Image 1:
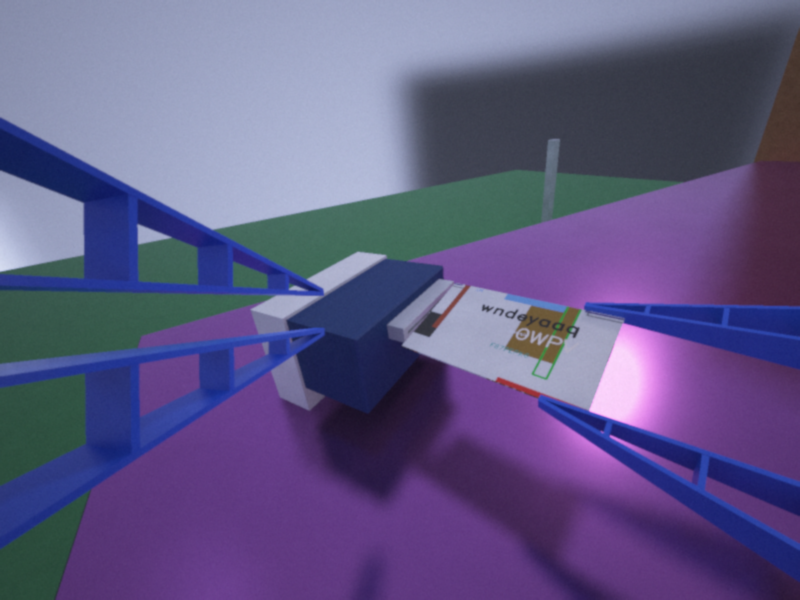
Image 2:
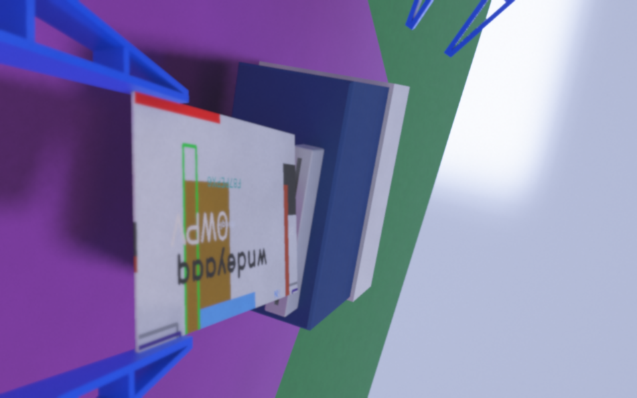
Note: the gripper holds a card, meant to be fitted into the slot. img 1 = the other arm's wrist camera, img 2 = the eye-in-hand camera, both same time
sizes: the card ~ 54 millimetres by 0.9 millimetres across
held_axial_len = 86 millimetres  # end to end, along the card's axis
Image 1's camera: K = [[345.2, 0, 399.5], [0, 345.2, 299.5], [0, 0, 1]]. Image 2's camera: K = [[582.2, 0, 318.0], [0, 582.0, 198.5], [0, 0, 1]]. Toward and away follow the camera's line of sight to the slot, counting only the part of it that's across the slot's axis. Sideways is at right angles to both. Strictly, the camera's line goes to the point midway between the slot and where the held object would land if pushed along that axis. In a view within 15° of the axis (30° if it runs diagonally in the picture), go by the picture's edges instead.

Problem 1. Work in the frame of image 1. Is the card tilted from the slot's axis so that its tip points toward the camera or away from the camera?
away
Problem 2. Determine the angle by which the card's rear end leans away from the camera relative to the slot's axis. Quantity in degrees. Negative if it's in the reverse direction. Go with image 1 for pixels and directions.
-7
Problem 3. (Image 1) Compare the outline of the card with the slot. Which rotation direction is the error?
Counterclockwise
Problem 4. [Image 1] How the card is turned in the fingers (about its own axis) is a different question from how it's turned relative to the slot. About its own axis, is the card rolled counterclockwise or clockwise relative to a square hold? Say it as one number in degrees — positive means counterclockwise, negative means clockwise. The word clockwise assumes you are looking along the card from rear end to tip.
0
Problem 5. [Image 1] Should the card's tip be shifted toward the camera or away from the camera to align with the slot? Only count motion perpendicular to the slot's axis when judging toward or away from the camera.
away
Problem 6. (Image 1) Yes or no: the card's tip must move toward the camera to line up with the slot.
no
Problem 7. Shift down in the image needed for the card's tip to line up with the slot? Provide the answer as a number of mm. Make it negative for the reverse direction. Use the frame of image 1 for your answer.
-2.1
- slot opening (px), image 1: [432, 308]
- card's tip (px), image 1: [430, 312]
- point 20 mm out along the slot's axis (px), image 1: [464, 315]
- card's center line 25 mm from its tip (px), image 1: [471, 323]
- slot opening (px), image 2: [287, 233]
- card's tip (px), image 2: [295, 213]
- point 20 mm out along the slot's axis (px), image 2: [261, 244]
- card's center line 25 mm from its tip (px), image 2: [263, 214]
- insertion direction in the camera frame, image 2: [0.38, -0.13, 0.92]
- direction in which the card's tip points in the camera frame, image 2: [0.35, 0.00, 0.94]
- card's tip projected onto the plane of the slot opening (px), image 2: [299, 211]
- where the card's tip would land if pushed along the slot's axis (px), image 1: [424, 311]
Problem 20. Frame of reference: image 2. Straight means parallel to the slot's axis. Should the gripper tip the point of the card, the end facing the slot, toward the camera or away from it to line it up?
Toward the camera
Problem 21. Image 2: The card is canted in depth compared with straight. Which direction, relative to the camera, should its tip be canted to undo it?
Toward the camera
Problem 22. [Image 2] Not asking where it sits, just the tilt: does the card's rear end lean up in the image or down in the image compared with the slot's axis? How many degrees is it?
up, 6 degrees
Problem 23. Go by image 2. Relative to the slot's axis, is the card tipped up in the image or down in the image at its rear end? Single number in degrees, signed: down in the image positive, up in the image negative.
-6
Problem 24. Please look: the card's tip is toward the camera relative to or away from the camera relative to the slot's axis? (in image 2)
toward
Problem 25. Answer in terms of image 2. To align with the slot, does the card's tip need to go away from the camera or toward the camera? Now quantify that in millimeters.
away, 7.5 mm
